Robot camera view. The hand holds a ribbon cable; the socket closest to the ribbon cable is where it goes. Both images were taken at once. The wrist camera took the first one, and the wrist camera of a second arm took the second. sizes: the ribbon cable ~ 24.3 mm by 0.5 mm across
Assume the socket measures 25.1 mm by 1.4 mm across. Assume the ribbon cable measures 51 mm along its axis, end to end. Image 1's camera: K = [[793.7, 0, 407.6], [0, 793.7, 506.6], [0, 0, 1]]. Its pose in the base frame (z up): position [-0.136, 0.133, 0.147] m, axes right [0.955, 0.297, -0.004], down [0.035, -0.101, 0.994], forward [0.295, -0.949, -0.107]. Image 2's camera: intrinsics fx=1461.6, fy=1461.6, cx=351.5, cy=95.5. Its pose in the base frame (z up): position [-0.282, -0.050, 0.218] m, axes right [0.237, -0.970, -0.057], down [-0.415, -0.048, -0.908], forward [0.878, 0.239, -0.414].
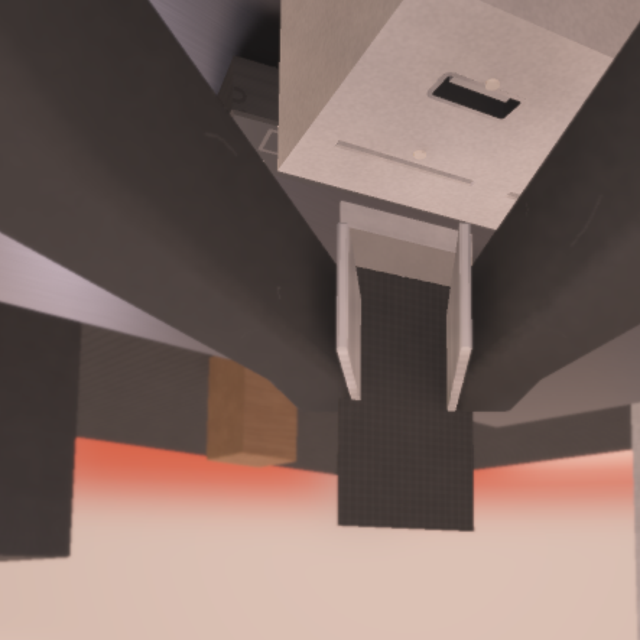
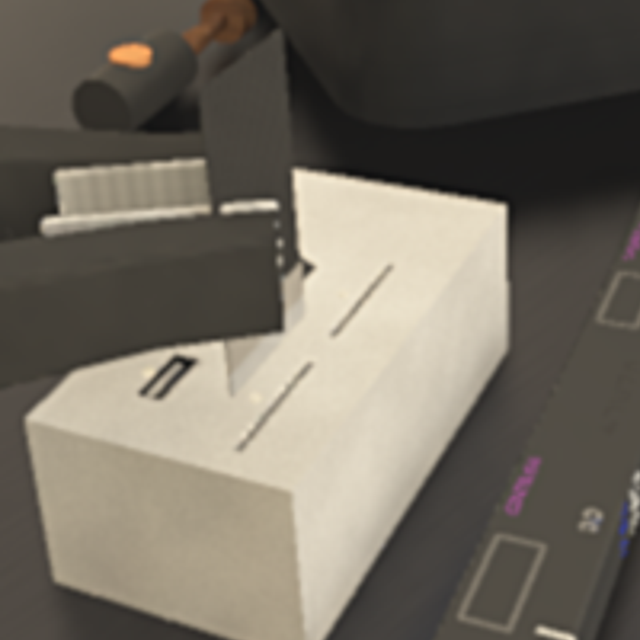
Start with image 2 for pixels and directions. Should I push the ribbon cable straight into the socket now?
Yes. It's lined up and straight, so push it straight in.
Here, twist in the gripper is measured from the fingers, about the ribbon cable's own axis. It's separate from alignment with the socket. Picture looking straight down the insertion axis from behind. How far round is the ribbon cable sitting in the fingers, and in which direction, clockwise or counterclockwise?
29° clockwise
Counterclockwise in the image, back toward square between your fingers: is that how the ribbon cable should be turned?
Yes
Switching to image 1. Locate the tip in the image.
(408, 218)
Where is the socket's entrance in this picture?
(408, 164)
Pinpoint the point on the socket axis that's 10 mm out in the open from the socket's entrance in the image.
(408, 222)
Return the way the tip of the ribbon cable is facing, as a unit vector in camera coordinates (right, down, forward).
[0.00, -0.99, 0.11]
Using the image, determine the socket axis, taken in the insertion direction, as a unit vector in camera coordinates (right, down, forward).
[0.00, -0.99, 0.11]
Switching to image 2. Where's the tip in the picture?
(269, 353)
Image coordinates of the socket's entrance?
(275, 403)
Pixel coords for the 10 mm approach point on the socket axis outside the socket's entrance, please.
(270, 351)
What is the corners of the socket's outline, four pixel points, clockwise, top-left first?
(307, 359), (314, 361), (241, 450), (233, 448)
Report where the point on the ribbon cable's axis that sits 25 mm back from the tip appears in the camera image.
(256, 214)
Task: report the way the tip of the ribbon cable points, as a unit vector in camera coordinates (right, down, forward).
[0.06, 0.91, 0.41]
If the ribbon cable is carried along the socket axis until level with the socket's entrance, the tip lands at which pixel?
(274, 403)
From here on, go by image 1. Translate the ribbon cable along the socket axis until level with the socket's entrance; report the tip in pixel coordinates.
(408, 163)
